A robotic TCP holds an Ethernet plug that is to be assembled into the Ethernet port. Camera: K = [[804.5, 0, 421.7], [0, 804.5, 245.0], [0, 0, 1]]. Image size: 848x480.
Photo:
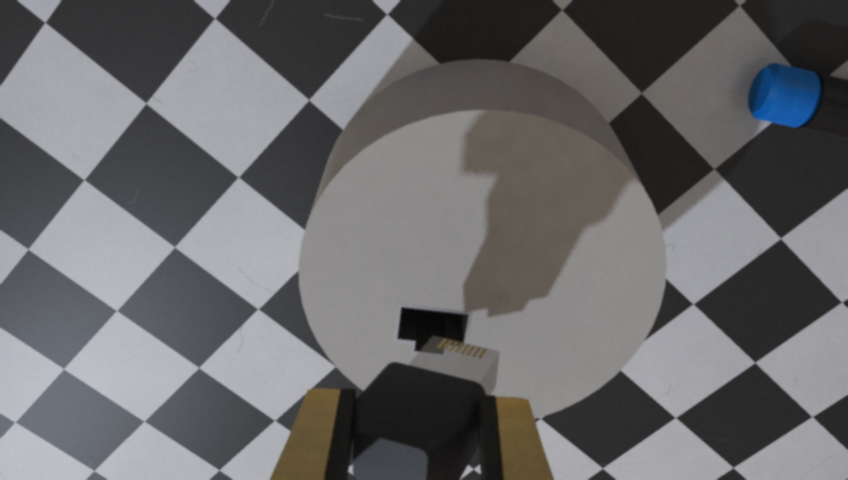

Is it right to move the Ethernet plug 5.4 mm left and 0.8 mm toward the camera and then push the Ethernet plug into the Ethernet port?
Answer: Not yet. Tilt the Ethernet plug's tail end 19.3 degrees right and 9.8 degrees away from the camera, pivoting on its tip. Roll it 4.7 degrees clockwise, as seen from its tail end. Then make that move, and guide it straight in.

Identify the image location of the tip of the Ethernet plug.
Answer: (464, 360)

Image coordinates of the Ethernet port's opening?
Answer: (432, 326)

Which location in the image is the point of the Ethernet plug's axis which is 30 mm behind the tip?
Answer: (395, 456)

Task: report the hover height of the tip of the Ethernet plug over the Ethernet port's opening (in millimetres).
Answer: 8.8 mm

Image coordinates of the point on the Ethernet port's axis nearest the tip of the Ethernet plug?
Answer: (432, 356)

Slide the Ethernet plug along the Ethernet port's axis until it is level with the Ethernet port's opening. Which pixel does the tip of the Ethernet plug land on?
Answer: (463, 330)
